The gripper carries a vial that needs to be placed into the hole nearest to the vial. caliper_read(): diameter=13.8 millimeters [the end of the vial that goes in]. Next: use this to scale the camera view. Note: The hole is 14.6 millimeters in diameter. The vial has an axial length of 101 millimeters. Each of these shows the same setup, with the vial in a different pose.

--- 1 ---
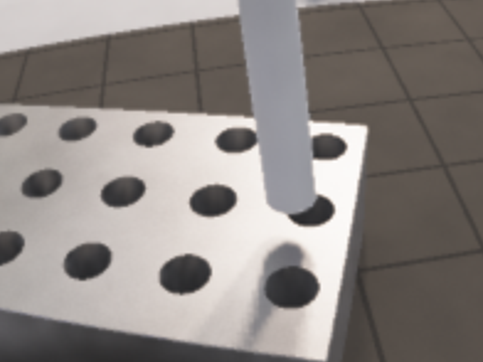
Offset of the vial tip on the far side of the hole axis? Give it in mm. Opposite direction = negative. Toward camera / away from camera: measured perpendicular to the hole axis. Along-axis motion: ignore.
-7
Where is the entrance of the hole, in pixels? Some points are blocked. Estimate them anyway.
(310, 209)
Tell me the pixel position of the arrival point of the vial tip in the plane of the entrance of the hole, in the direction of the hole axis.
(293, 228)
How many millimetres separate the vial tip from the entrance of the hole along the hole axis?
10 mm

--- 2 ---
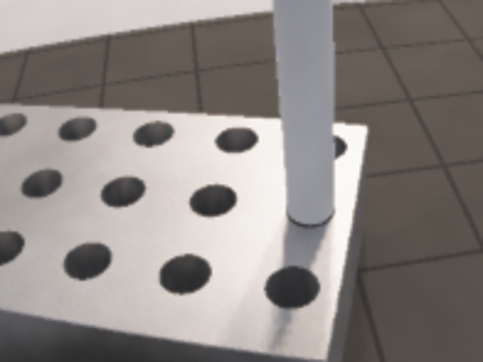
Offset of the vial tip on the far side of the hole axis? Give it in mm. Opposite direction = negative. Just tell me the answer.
0
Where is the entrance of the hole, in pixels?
(310, 209)
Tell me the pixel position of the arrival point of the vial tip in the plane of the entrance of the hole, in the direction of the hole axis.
(310, 209)
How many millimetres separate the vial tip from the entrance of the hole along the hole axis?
0 mm
